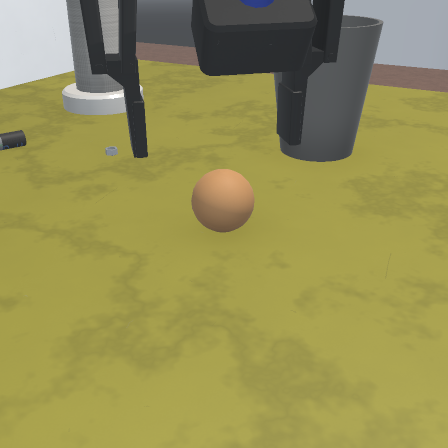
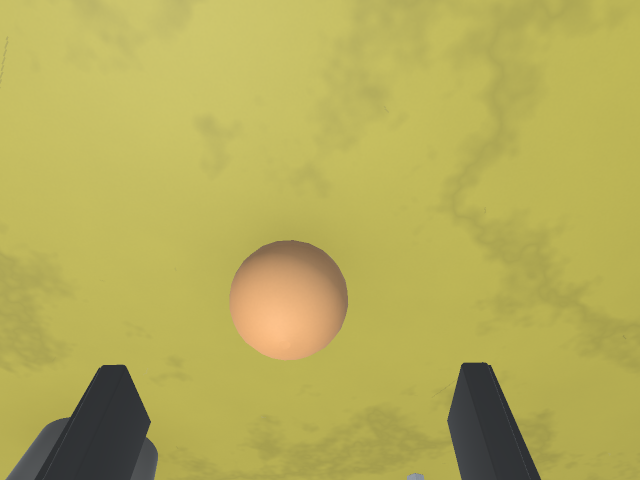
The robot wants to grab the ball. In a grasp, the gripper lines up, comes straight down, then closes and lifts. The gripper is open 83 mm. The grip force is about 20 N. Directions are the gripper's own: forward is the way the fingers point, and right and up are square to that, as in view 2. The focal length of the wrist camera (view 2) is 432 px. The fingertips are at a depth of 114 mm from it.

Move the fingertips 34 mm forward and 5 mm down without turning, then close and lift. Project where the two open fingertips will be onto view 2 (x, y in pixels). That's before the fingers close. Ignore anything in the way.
[178, 316] and [426, 314]

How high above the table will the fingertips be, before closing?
23 mm

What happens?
It's held firmly, and lifts cleanly.
